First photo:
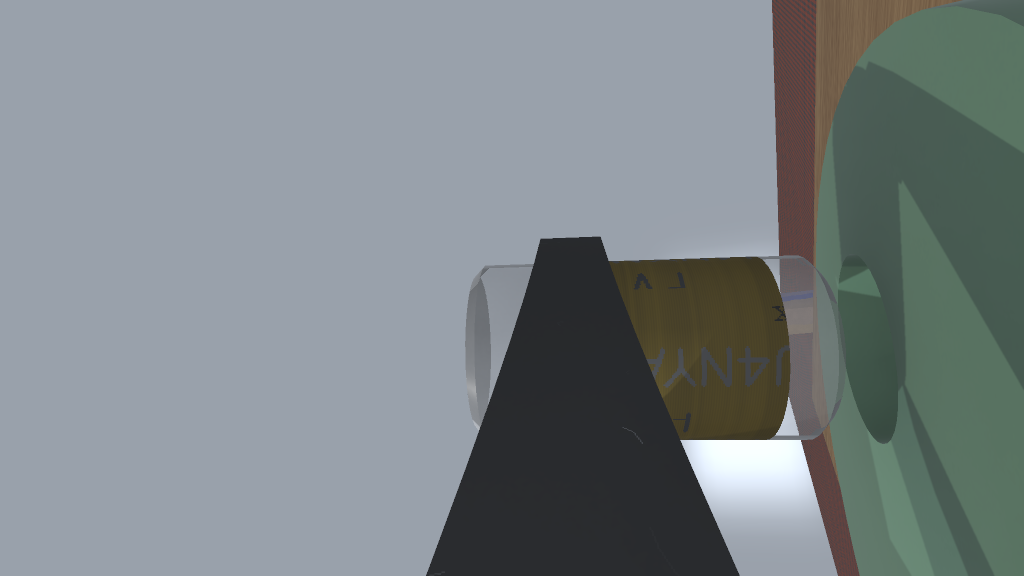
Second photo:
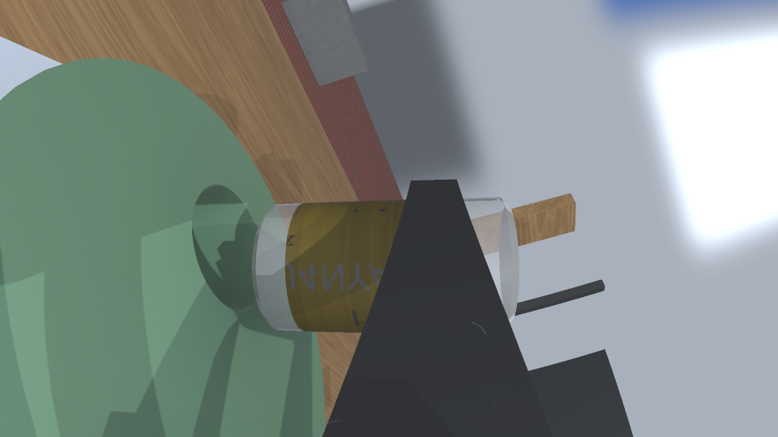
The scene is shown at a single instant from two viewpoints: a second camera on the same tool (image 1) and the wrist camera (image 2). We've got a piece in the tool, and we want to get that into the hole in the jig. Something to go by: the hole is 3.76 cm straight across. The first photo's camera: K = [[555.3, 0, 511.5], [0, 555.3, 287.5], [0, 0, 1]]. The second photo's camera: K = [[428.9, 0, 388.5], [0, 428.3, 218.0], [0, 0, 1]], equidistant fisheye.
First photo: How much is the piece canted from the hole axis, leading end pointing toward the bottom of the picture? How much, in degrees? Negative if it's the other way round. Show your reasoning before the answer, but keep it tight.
Leading end at (806, 345)
50 mm back along its center line: (546, 349)
If it were straight, that would be at (555, 365)
The difference has a component of 14.9 px toward the top of the picture
At about 4.76 px/mm, that's 14.9 / 4.76 = 3.1 mm
Its tail end leans asin(3.1 / 50) = 4° that way, so its leading end points toward the bottom of the picture
Answer: 4
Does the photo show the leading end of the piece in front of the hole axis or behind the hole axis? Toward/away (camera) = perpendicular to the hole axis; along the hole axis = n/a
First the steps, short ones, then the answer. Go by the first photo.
The first photo: leading end at (806, 345), hole at (863, 346)
The second photo: leading end at (274, 267), hole at (232, 247)
Let g be the gap along the axis, d the offset away from the first photo's camera, and s the offset downward in the first photo
s ≈ -1.0 mm
In the first photo it looks 9.2 mm out along the axis: 0.97 g + 0.23 d = 9.2
In the second photo it looks 8.6 mm across the axis (down is positive): -1.0 d - 0.07 s = 8.6
Solving: g = 11.5 mm, d = -8.5 mm
Answer: in front
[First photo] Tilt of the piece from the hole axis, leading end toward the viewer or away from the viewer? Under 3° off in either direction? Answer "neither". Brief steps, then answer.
If it were straight, the piece would be seen about 81° from end-on
It's seen about 68° from end-on
Its tail end leans 81 - 68 = 13° toward the viewer, so its leading end points away from the viewer
Answer: away
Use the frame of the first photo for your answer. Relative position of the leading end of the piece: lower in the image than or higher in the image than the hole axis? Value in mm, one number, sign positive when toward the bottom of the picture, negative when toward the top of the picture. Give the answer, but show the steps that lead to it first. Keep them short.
Leading end at (806, 345), hole at (863, 346)
Gap along the axis ≈ 11.5 mm
Pushed straight in, it lands at (874, 340)
Its miss has a component of 5.5 px toward the top of the picture
Scale that way ≈ 5.25 px/mm
Offset = 5.5 / 5.25 = 1.0 mm
Answer: -1.0
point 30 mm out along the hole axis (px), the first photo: (706, 358)
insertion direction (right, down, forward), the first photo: [0.94, -0.12, -0.32]
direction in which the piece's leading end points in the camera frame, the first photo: [0.99, -0.03, -0.11]
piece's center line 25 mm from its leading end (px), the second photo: (362, 266)
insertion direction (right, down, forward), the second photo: [-0.95, 0.25, 0.16]
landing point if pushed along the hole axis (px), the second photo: (240, 275)
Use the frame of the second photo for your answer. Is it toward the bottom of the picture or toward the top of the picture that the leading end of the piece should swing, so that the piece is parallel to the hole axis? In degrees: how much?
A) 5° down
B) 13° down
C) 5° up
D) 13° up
B
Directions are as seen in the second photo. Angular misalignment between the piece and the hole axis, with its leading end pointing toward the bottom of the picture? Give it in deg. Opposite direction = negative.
-13
